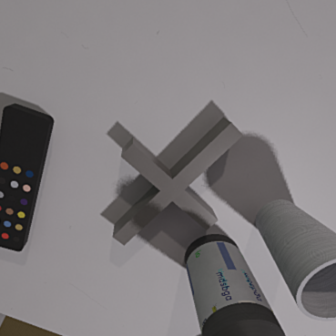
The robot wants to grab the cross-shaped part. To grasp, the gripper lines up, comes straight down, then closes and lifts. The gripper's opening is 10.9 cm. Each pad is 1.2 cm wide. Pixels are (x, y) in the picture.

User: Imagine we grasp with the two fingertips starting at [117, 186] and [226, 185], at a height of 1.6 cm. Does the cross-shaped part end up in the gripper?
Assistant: Yes
